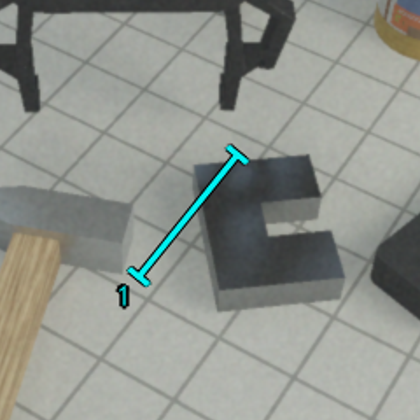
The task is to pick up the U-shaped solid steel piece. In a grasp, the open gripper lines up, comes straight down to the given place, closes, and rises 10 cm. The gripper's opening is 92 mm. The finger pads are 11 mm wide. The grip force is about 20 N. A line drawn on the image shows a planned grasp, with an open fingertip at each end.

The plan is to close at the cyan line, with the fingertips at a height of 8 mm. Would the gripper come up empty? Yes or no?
Yes
